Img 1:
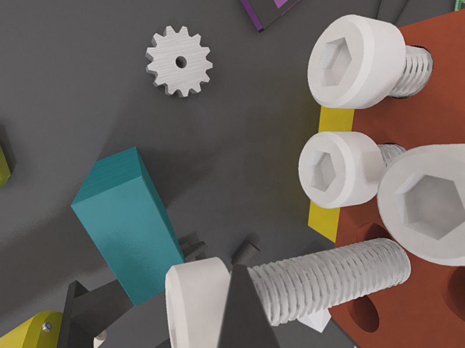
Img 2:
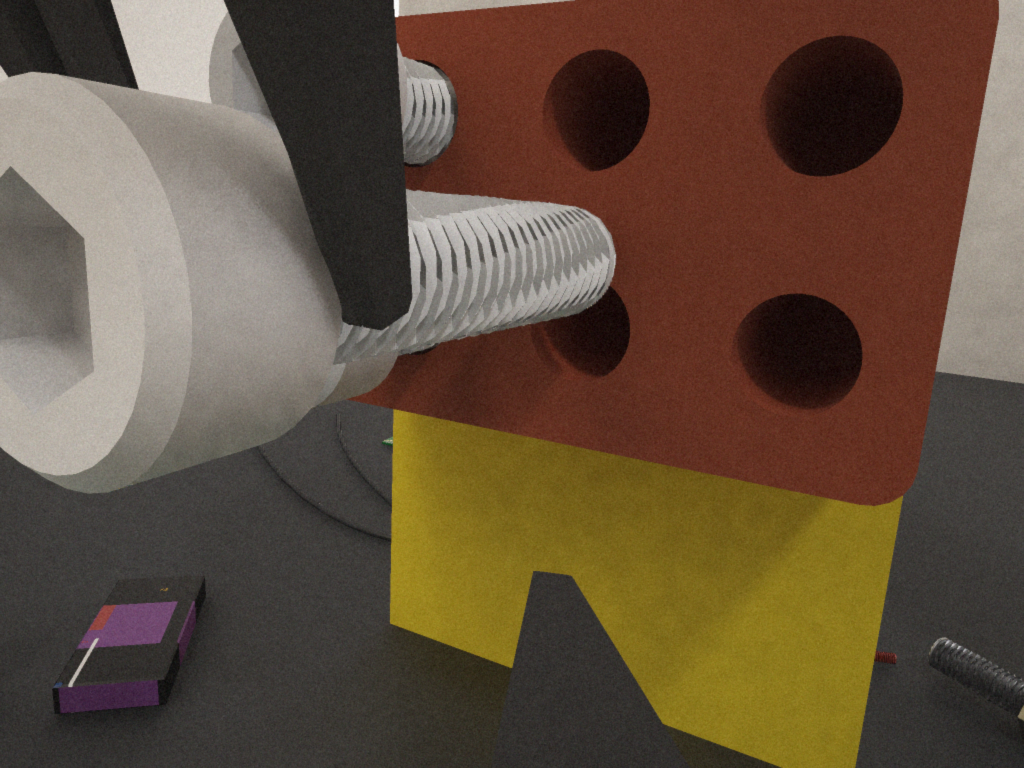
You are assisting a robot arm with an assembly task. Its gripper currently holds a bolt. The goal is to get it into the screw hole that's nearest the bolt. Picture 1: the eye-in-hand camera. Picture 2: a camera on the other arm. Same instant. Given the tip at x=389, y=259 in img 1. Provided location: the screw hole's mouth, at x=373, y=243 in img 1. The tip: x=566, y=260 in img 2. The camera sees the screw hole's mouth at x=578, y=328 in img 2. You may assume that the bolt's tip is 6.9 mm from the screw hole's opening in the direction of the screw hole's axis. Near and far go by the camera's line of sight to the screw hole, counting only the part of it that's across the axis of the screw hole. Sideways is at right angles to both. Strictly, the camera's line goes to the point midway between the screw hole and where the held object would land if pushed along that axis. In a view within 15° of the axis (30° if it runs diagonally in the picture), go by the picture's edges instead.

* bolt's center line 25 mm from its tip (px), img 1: x=346, y=271
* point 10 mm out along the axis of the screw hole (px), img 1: x=359, y=246
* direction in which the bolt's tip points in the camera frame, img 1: [0.93, -0.06, 0.37]
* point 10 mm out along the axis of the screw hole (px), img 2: x=556, y=334
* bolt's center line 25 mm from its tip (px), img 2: x=499, y=264
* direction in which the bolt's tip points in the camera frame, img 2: [0.47, -0.17, 0.87]
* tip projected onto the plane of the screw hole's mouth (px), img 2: x=582, y=259
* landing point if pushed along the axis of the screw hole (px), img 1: x=399, y=257
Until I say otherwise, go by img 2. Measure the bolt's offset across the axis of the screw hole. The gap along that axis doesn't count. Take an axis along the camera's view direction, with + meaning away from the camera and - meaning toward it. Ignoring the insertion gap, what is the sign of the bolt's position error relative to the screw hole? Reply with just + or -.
-
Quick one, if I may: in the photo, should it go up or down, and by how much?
Down, 12.9 mm
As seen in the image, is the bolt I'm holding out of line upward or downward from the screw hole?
upward
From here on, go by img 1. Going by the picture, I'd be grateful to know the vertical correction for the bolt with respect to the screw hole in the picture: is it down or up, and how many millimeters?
Up, 8.5 mm
